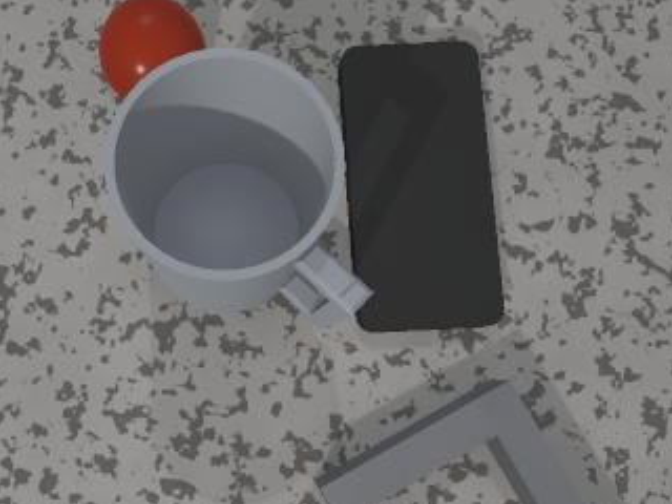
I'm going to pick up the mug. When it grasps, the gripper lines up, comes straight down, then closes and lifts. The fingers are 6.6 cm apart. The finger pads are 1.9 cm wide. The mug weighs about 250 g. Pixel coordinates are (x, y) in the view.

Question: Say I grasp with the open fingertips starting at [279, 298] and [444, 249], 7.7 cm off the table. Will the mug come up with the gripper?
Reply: No
